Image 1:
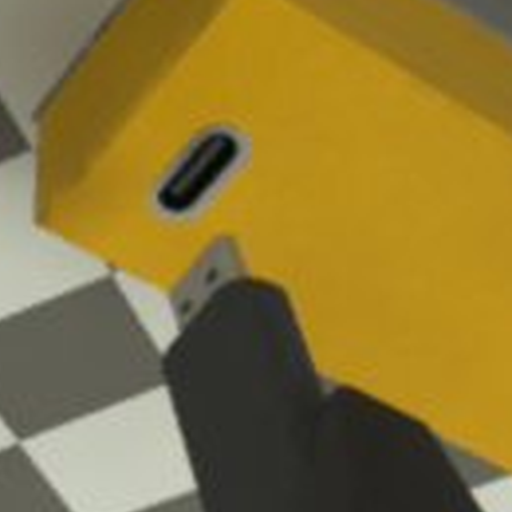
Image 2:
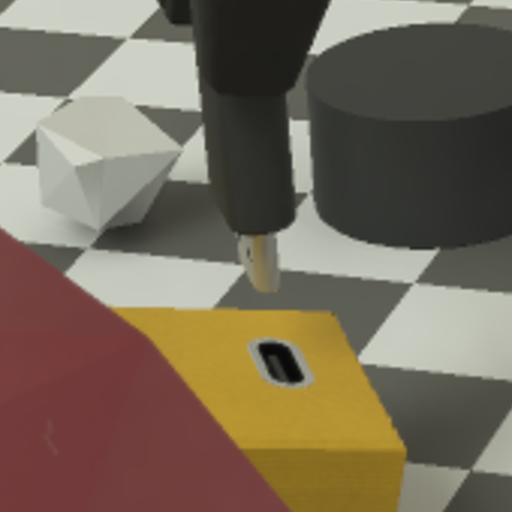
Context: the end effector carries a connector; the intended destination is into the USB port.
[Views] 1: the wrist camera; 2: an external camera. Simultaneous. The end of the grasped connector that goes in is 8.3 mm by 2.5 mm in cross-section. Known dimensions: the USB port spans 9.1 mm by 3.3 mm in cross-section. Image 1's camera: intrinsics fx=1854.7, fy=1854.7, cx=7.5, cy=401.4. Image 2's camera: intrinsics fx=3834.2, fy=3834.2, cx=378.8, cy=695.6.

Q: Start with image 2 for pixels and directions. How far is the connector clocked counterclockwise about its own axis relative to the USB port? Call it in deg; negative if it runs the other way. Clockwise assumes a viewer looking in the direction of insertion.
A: 2

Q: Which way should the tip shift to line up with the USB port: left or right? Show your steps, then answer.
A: Tip at (260, 274), USB port at (280, 363)
Gap along the axis ≈ 7.7 mm
Pushed straight in, it lands at (250, 349)
Its miss has a component of 31.4 px left
Scale that way ≈ 10.6 px/mm
Offset = 31.4 / 10.6 = 3.0 mm
Final answer: right

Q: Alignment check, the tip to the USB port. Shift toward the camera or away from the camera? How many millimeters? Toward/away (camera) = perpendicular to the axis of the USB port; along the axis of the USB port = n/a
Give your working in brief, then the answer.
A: Image 2: tip at (260, 274), USB port at (280, 363)
Image 1: tip at (201, 267), USB port at (197, 173)
Let g be the gap along the axis, d the offset away from image 2's camera, and s the offset to the right in image 2
s ≈ -3.0 mm
In image 2 it looks 8.0 mm out along the axis: 0.91 g + 0.41 d = 8.0
In image 1 it looks -0.1 mm across the axis (right is positive): -0.8 d - 0.6 s = -0.1
Solving: g = 7.7 mm, d = 2.4 mm
Final answer: 2.4 mm toward

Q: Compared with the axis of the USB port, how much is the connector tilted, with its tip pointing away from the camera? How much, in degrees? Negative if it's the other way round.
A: 5

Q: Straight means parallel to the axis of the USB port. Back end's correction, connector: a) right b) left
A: a

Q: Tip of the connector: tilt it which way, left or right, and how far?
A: 11° to the left

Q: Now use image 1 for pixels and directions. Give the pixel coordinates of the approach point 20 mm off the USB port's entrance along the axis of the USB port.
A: (205, 332)

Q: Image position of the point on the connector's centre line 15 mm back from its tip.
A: (247, 403)

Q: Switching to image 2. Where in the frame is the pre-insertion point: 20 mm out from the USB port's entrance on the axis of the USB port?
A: (306, 165)

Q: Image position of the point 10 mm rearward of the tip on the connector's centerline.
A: (250, 178)

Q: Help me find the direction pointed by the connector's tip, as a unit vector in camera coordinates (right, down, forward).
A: [0.07, 0.82, 0.56]

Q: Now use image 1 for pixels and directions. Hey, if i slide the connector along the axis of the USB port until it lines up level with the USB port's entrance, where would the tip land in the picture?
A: (199, 208)

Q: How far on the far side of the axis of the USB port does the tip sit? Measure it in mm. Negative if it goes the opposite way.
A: 3.7
